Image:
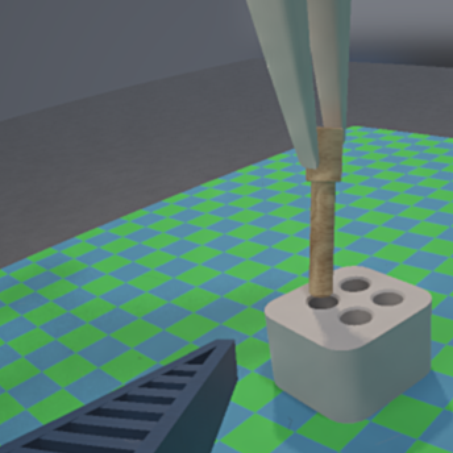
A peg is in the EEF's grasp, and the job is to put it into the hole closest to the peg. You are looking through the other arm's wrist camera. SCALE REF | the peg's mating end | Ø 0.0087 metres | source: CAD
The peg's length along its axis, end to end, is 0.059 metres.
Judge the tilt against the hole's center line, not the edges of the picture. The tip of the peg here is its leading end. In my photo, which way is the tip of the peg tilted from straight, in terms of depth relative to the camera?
Toward the camera
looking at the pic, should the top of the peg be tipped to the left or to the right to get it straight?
left
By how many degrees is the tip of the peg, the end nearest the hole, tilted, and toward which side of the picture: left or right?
6° to the left
